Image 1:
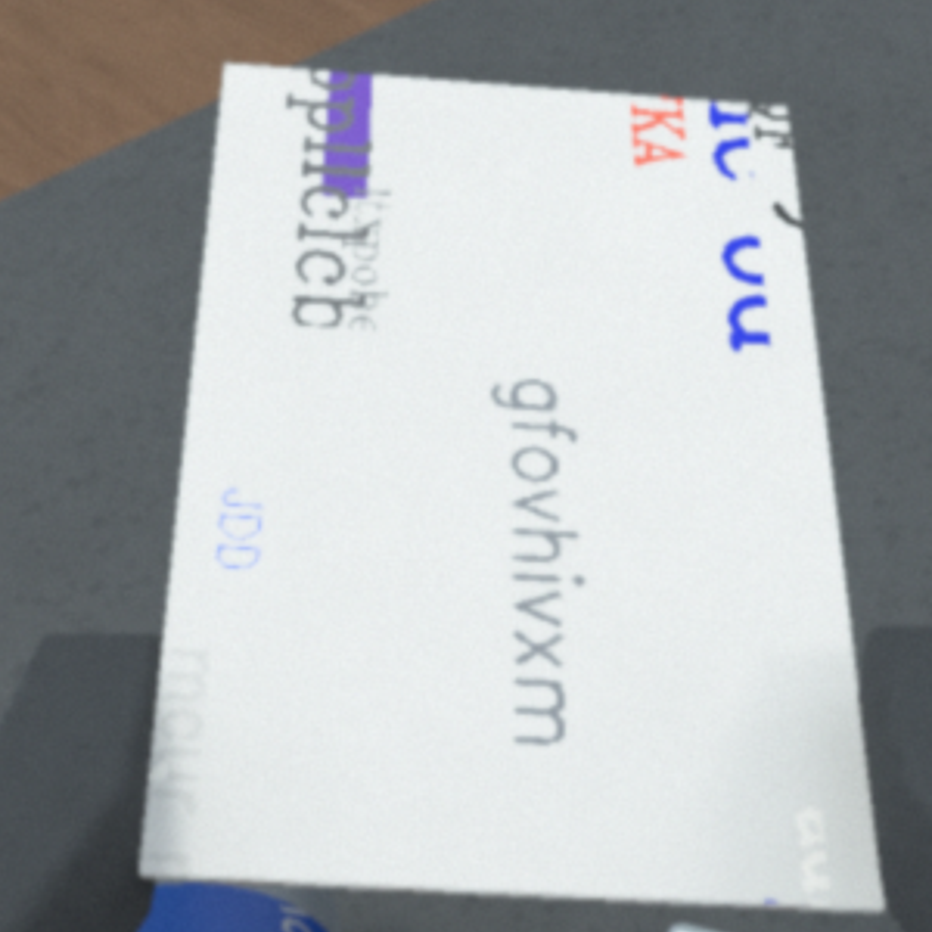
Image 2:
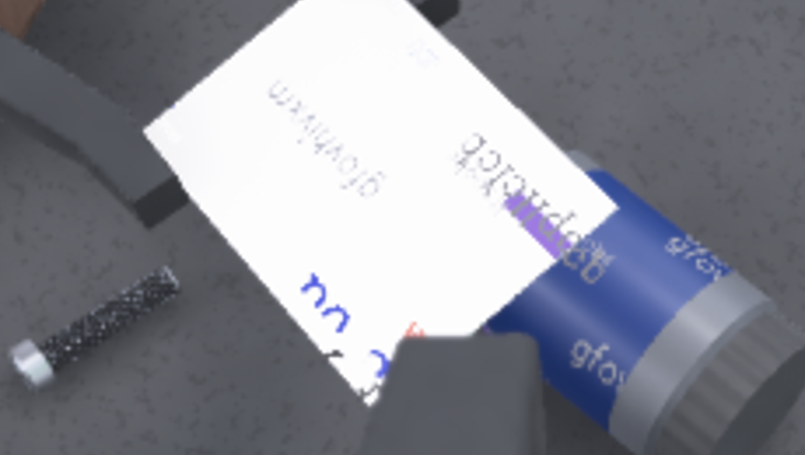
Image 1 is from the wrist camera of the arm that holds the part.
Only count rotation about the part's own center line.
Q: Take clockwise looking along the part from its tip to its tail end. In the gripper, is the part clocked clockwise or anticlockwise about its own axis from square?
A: Anticlockwise
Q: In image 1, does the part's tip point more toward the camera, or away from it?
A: Away
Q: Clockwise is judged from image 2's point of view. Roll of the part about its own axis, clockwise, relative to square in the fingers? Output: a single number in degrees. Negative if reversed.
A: -6.9
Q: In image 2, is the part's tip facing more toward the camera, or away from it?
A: Toward
